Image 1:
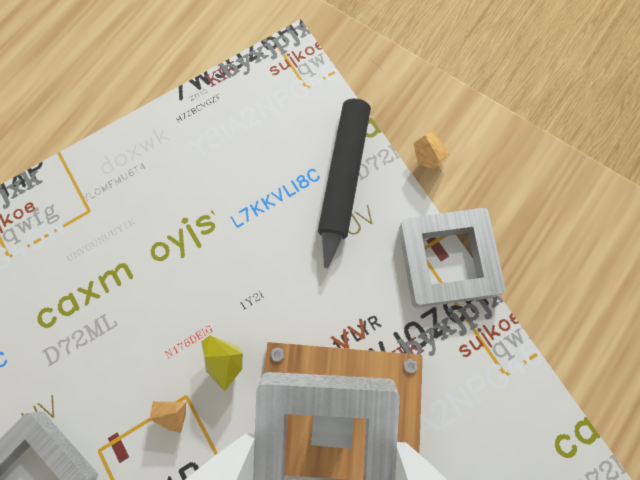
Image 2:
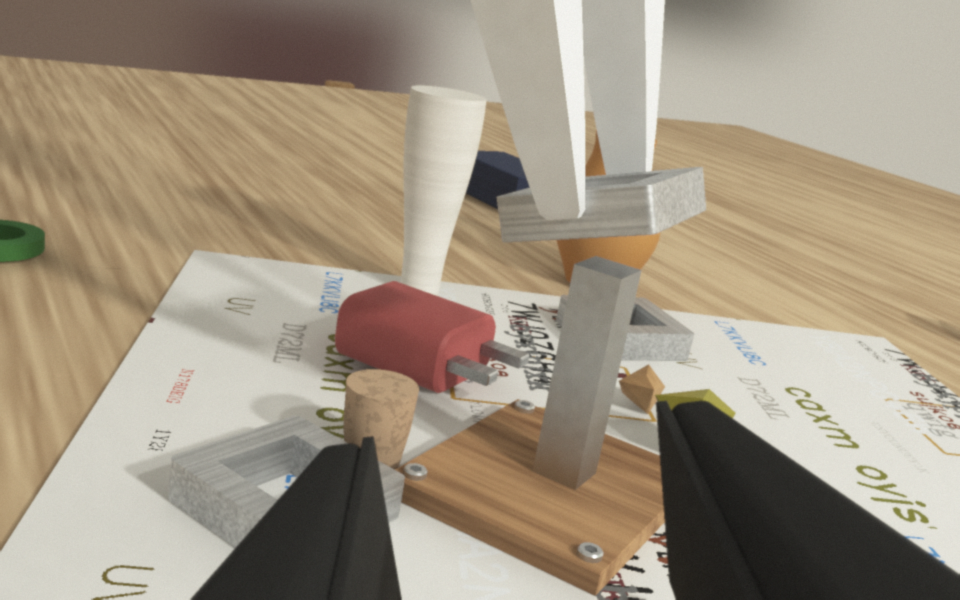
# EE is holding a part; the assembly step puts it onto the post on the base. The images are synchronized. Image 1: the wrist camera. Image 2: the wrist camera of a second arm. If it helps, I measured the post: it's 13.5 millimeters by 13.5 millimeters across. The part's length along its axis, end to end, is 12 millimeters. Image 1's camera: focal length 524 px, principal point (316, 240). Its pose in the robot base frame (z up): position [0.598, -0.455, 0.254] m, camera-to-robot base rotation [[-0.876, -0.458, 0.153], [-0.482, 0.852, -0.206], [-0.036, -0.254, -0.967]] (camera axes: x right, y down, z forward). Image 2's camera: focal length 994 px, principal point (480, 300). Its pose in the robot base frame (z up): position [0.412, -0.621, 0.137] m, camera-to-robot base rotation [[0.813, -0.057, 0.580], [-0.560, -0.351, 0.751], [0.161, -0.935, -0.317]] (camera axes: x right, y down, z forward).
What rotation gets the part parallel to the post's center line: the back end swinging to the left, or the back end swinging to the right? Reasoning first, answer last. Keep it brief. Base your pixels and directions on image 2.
Leading end at (606, 225)
10 mm back along its center line: (602, 188)
If it were straight, that would be at (614, 189)
The difference has a component of 11.6 px to the left
At about 3.86 px/mm, that's 11.6 / 3.86 = 3.0 mm
Its back end leans asin(3.0 / 10) = 17° that way, so its leading end points to the right
Answer: Right

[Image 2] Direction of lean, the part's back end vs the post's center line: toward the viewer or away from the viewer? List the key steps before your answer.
Leading end at (606, 225)
10 mm back along its center line: (602, 188)
If it were straight, that would be at (614, 189)
The difference has a component of 0.7 px away from the viewer
At about 0.73 px/mm, that's 0.7 / 0.73 = 1.0 mm
Its back end leans asin(1.0 / 10) = 6° that way, so its leading end points toward the viewer
Answer: Away

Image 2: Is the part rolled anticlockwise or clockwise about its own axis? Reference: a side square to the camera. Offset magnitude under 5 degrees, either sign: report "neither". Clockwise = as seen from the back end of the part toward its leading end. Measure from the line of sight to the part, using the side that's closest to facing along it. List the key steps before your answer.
Across its leading end, its midline runs from (535, 230) to (683, 221)
Square to the camera, that would run from (527, 234) to (687, 217)
So it's rolled about 23° clockwise
Answer: Clockwise

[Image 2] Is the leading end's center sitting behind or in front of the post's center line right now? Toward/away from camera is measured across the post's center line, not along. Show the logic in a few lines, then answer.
Leading end at (606, 225), post at (608, 267)
Gap along the axis ≈ 10.0 mm
Pushed straight on, it lands at (599, 262)
Its miss has a component of 3.1 px away from the viewer
Scale that way ≈ 0.99 px/mm
Offset = 3.1 / 0.99 = 3.1 mm
Answer: Behind

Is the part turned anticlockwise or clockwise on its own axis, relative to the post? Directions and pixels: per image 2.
Anticlockwise

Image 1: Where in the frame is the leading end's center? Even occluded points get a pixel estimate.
(325, 439)

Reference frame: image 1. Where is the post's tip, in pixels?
(332, 425)

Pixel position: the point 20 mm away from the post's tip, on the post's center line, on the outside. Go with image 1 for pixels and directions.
(332, 431)

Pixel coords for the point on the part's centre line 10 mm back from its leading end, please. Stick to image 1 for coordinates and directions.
(324, 454)

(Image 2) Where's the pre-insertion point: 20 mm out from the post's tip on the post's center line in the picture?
(623, 193)

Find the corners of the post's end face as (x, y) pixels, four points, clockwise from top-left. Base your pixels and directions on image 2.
(574, 264), (595, 255), (641, 270), (621, 279)

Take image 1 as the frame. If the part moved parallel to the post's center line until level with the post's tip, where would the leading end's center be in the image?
(326, 436)

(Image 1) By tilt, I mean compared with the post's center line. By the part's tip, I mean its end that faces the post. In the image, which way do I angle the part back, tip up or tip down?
Tip down

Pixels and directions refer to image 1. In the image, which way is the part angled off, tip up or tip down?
Tip up
